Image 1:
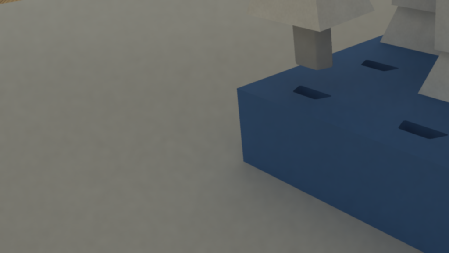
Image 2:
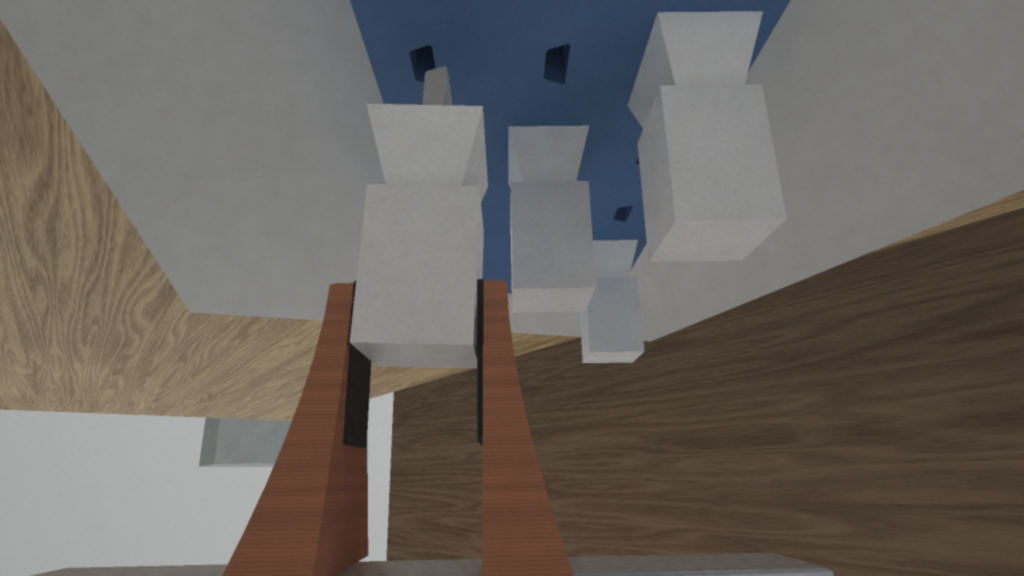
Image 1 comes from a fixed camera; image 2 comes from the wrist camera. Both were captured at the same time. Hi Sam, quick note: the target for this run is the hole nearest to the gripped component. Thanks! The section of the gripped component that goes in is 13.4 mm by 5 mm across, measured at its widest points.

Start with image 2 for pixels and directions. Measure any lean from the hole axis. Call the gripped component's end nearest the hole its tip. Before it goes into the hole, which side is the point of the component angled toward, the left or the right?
It's angled toward the right.

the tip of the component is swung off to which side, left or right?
right

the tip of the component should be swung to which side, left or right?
left

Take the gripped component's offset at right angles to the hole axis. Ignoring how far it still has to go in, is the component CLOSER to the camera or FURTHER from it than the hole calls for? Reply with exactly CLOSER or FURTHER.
CLOSER

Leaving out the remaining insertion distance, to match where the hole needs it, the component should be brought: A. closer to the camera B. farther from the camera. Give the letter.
B

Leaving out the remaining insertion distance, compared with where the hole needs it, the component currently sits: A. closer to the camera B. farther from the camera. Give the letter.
A

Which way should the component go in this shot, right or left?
It should go left.
